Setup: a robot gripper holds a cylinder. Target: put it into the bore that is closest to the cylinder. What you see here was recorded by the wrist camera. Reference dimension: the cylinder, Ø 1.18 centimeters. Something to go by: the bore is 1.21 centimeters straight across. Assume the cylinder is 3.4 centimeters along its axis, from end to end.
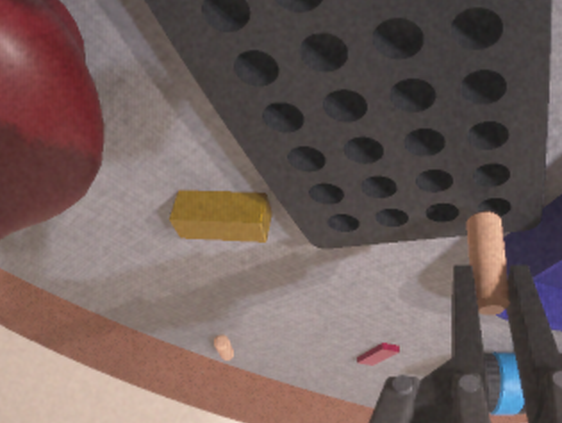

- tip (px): (483, 217)
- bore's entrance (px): (494, 208)
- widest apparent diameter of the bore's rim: 34 px
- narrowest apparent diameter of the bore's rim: 19 px
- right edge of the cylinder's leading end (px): (494, 216)
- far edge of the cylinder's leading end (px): (484, 223)
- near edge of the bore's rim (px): (493, 198)
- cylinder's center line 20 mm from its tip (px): (488, 269)
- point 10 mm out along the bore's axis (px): (496, 232)
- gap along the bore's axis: 5.2 mm
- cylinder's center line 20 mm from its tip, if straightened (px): (487, 269)
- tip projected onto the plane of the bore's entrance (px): (482, 205)
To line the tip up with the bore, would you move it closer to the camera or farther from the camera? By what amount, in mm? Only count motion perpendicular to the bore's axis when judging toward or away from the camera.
2.5 mm farther
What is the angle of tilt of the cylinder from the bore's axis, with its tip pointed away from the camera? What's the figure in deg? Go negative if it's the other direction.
0
